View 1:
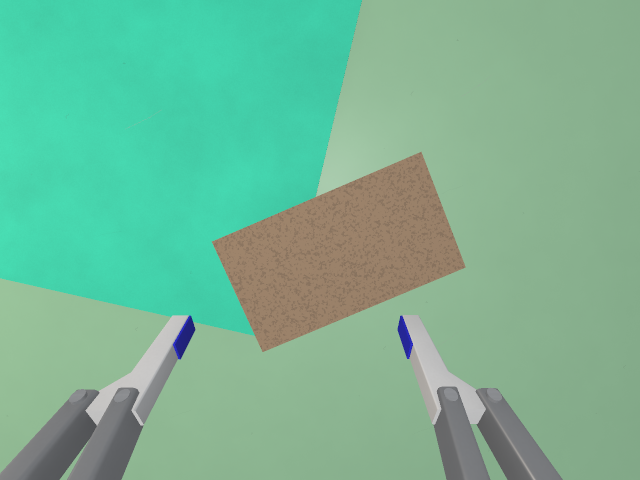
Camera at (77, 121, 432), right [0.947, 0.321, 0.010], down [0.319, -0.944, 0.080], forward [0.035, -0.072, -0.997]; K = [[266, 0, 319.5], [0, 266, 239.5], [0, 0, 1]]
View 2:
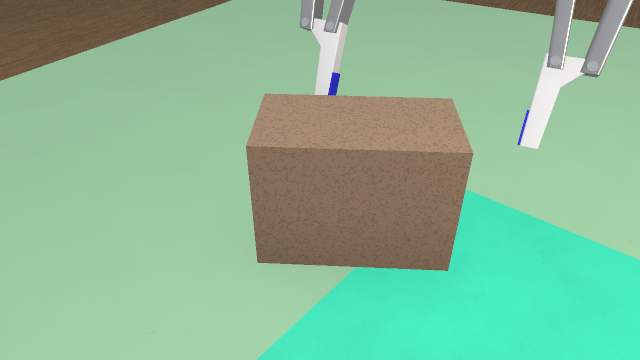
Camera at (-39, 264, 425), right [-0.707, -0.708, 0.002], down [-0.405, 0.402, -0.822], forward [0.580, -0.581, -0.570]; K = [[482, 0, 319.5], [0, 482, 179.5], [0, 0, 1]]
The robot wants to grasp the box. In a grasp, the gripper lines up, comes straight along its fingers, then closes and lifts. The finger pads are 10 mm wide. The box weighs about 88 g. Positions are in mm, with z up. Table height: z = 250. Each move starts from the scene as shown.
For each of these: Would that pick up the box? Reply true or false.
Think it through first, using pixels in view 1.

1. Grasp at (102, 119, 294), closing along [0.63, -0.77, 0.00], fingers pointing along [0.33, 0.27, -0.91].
Open fingertips: (328, 145) and (393, 324)
Their height above the table: 44 mm
Way in: clear.
The fingers overlap it by 30 mm from their tips.
Width at the pads: 53 mm
Once gripped, the pads press on it head-on.
Weight: about 88 g
Center of mass: (334, 246)
The pads can hold that.
Answer: true

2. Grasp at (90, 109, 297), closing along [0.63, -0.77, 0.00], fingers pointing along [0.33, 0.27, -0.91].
Open fingertips: (299, 155) and (367, 337)
Their height above the table: 47 mm
Way in: clear.
The fingers overlap it by 27 mm from their tips.
Width at the pads: 53 mm
Once gripped, the pads press on it head-on.
Weight: about 88 g
Center of mass: (334, 246)
The pads can hold that.
Answer: true
